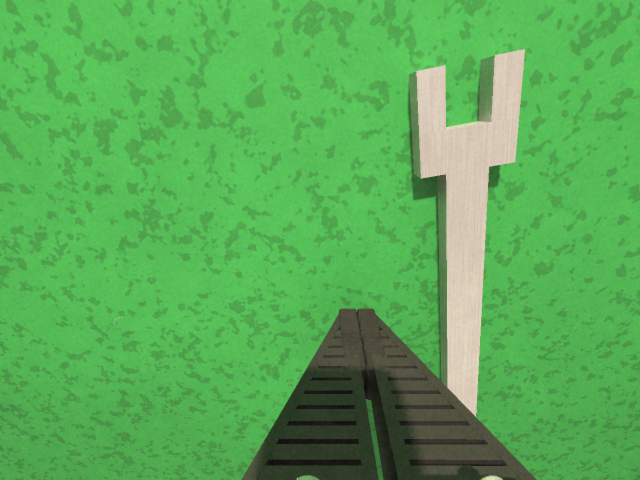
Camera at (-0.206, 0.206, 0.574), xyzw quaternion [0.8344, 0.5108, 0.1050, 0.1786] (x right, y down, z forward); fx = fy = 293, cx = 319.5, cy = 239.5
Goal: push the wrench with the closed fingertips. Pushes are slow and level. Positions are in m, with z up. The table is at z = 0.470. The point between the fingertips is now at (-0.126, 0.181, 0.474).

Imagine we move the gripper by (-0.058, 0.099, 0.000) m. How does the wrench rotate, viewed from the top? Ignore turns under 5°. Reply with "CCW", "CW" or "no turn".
CW
